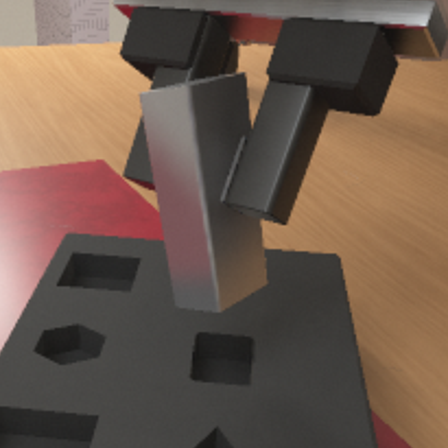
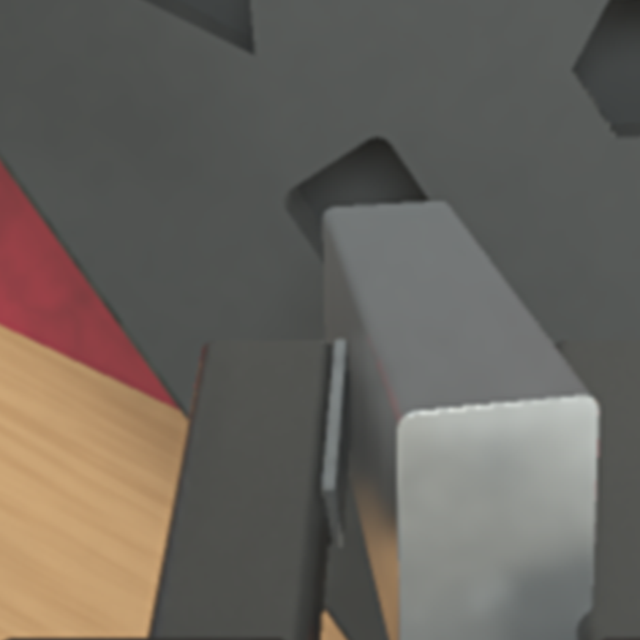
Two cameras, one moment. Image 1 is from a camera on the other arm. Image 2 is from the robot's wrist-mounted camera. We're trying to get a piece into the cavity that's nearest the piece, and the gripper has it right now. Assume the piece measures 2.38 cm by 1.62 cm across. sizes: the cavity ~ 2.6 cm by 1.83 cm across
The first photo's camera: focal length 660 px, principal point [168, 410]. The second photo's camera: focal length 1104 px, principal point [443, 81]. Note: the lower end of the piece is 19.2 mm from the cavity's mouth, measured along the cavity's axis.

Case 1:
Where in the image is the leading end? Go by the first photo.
[222, 295]
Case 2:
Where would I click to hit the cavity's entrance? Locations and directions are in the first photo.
[223, 357]
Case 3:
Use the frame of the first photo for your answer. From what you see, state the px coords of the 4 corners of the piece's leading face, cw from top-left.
[173, 307], [224, 279], [269, 283], [219, 313]
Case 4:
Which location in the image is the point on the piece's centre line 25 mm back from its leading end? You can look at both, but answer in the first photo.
[209, 205]
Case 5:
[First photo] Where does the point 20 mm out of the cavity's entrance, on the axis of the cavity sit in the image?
[229, 298]
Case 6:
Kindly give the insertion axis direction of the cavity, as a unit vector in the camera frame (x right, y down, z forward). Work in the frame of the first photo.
[-0.03, 0.77, 0.63]
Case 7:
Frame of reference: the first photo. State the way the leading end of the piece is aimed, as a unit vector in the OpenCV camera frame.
[0.17, 0.87, 0.47]
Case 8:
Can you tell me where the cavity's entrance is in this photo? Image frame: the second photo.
[380, 238]
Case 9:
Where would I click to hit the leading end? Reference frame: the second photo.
[387, 294]
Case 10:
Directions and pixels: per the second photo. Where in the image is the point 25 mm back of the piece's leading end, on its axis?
[426, 380]
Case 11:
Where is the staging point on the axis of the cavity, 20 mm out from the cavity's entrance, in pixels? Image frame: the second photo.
[360, 286]
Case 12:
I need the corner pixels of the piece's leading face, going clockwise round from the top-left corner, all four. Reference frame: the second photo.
[322, 207], [450, 200], [449, 376], [325, 387]
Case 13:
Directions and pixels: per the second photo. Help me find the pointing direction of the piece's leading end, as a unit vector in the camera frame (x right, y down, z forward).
[-0.21, -0.18, 0.96]
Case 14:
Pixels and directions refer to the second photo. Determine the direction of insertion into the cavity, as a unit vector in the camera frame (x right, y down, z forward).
[0.07, -0.17, 0.98]
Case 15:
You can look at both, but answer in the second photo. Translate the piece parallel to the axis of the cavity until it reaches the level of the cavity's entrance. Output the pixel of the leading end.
[403, 246]
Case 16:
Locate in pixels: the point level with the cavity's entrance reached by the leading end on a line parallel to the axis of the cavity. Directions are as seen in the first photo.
[216, 351]
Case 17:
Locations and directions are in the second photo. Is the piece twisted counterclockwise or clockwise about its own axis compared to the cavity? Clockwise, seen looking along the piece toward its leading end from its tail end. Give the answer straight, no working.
Clockwise
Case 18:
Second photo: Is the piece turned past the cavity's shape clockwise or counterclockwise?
clockwise
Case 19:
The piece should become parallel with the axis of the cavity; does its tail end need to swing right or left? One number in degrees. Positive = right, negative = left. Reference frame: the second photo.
-15.3
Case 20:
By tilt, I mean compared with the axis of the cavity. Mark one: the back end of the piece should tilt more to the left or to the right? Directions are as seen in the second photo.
left
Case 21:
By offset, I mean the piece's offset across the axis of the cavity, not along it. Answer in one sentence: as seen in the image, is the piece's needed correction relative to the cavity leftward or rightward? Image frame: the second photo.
Its needed correction is leftward.
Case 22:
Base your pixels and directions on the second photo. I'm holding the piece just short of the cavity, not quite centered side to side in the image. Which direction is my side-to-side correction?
Leftward.
